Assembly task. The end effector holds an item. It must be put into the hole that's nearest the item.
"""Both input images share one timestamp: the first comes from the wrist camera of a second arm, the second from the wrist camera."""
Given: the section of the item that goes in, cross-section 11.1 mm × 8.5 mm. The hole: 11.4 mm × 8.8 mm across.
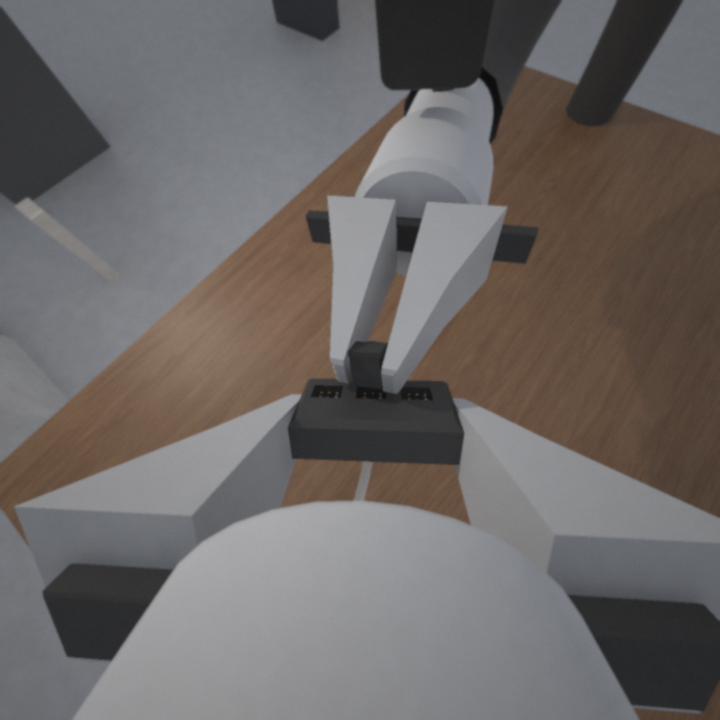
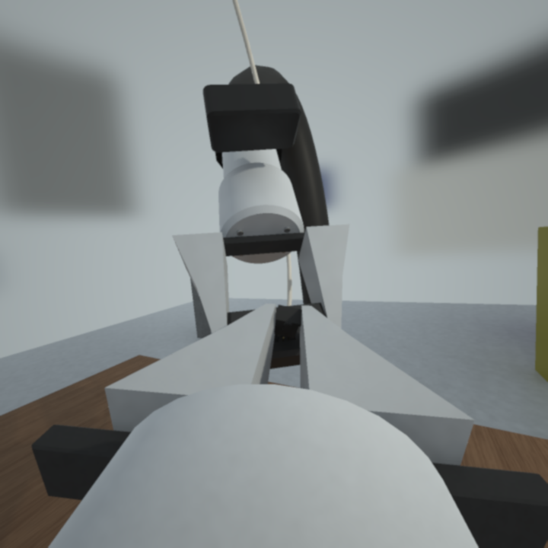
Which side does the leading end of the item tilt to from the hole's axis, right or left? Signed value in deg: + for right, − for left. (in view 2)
-6

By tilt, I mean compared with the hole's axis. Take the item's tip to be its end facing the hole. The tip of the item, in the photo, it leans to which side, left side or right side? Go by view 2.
left

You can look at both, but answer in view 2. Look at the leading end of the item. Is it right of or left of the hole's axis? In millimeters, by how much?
0.0 mm

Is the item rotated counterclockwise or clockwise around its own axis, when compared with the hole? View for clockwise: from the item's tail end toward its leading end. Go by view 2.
clockwise

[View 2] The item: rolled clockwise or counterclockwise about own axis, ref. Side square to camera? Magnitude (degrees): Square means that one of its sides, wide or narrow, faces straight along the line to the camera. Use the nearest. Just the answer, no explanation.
counterclockwise, 9°
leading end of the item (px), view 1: [371, 382]
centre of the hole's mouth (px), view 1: [371, 392]
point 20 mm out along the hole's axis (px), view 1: [371, 343]
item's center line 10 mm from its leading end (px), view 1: [368, 357]
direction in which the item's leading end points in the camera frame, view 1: [0.12, 0.89, 0.43]
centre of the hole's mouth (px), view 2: [284, 333]
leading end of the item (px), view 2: [284, 329]
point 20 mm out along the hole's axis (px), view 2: [286, 313]
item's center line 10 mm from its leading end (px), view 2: [288, 319]
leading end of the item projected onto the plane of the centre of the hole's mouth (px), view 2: [284, 333]
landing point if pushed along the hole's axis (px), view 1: [371, 392]

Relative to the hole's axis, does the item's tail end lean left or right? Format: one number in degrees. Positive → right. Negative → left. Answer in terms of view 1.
-6

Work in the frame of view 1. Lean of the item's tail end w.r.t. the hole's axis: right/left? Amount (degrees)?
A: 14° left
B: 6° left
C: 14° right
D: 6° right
B
